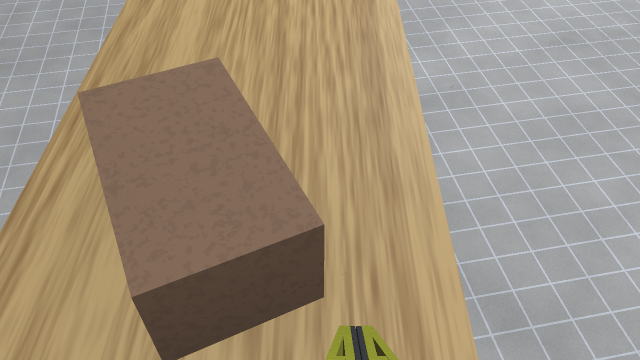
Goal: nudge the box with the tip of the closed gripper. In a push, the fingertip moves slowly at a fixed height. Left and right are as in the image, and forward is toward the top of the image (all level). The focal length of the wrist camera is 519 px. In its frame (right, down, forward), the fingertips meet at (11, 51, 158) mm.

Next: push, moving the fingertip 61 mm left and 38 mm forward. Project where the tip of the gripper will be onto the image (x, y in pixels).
(178, 246)

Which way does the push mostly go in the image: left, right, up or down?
left

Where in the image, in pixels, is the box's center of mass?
(194, 190)

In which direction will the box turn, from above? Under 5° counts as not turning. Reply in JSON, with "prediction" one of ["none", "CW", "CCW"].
{"prediction": "CW"}

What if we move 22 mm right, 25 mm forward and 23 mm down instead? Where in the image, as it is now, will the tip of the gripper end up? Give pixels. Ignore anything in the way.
(410, 312)
